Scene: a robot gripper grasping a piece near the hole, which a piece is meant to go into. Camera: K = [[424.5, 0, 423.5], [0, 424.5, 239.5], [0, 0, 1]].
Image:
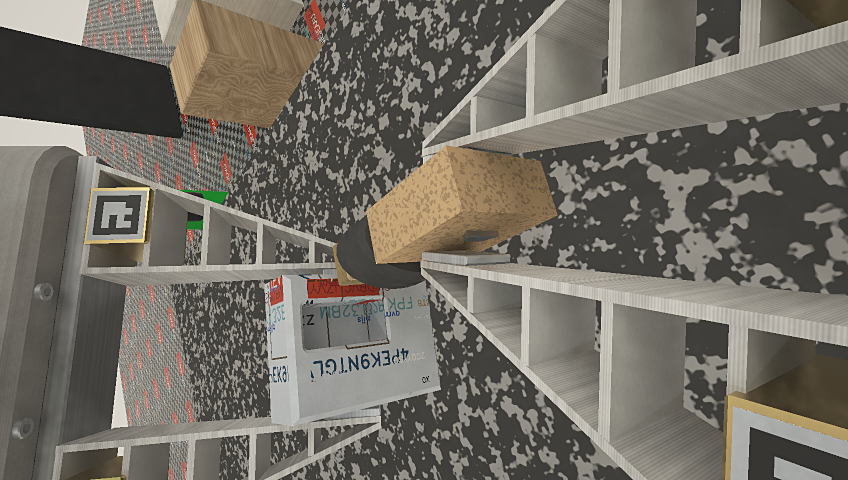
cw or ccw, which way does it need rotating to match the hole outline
cw
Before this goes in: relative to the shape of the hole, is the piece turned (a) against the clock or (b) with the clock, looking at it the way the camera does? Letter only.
a
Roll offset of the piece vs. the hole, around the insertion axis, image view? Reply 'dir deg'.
ccw 2
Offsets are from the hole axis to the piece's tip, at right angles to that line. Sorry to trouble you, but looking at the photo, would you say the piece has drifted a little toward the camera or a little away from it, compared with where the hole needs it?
away
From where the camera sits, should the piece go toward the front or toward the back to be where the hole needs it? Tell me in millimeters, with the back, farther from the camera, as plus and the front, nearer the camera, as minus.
-12.6 mm
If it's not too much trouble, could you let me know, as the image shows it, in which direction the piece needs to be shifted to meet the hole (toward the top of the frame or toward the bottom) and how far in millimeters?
Toward the bottom of the frame, 14.1 mm
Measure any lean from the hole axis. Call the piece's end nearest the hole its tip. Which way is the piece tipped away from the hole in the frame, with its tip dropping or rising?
dropping
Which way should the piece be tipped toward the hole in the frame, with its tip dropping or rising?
rising
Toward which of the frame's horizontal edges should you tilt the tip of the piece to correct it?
Toward the top edge
